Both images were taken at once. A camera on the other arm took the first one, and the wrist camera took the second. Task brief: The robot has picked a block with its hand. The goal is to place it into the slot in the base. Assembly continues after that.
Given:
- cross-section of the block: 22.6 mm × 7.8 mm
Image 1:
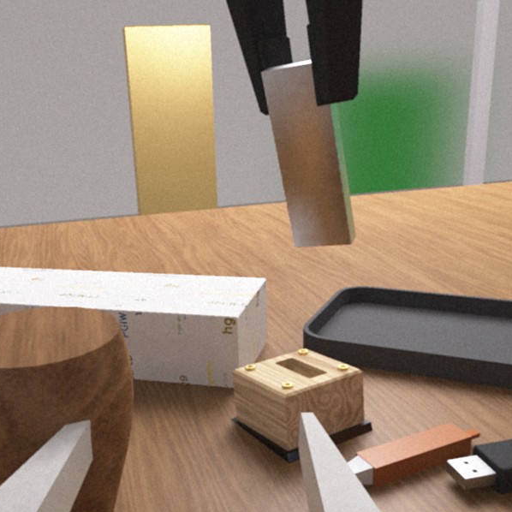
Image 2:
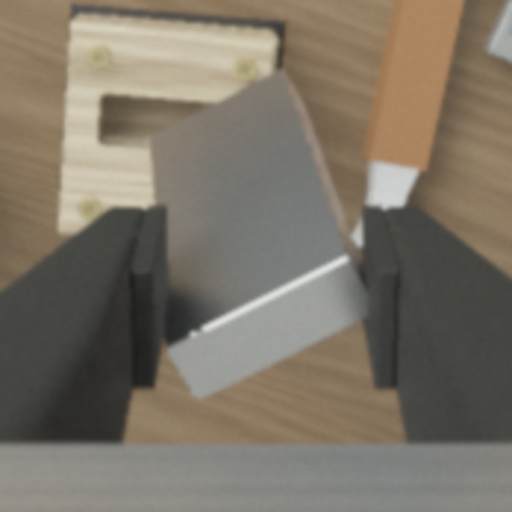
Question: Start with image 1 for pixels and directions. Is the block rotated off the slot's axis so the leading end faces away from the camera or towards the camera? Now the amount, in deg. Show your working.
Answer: If it were straight, the block would be seen about 80° from end-on
It's seen about 69° from end-on
Its back end leans 80 - 69 = 11° towards the camera, so its leading end points away from the camera
So: away, 11 degrees
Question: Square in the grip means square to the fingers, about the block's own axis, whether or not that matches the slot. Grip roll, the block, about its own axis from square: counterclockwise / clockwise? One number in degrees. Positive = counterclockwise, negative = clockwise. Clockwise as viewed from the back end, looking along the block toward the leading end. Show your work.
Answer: Across its leading end, its midline runs from [297, 243] to [353, 240]
Square in the fingers, that would run from [304, 238] to [347, 246]
So it's rolled about 27° counterclockwise
So: 27
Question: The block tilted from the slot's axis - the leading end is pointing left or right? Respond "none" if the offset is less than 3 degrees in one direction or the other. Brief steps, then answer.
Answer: Leading end at [325, 242]
50 mm back along its center line: [302, 110]
If it were straight, that would be at [319, 106]
The difference has a component of 16.8 px left
At about 2.83 px/mm, that's 16.8 / 2.83 = 5.9 mm
Its back end leans asin(5.9 / 50) = 7° that way, so its leading end points right
So: right
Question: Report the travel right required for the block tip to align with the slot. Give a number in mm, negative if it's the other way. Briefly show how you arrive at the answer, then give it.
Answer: Leading end at [325, 242], slot at [300, 367]
Gap along the axis ≈ 51.8 mm
Pushed straight in, it lands at [330, 368]
Its miss has a component of 30.1 px right
Scale that way ≈ 2.47 px/mm
Offset = 30.1 / 2.47 = 12.2 mm
So: -12.2
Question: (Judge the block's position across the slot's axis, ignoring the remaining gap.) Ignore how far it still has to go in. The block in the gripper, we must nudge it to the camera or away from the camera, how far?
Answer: Away from the camera, 2.5 mm.
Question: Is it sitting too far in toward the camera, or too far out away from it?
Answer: Too far in toward the camera
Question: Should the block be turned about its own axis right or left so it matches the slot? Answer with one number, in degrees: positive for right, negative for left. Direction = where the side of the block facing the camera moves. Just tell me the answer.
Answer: -33
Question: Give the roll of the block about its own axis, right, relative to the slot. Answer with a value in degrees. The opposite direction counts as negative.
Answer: 33
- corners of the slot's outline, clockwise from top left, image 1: [273, 363], [292, 357], [328, 372], [309, 378]
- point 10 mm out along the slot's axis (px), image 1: [299, 344]
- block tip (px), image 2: [227, 124]
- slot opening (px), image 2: [165, 124]
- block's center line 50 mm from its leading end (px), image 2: [258, 269]
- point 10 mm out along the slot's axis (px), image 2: [164, 132]
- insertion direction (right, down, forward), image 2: [-0.04, -0.24, 0.97]
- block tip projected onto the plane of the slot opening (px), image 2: [221, 84]
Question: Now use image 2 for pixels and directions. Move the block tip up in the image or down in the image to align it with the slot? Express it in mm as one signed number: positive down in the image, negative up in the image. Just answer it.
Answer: 7.2
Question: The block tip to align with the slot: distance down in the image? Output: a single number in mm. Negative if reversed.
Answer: 7.2
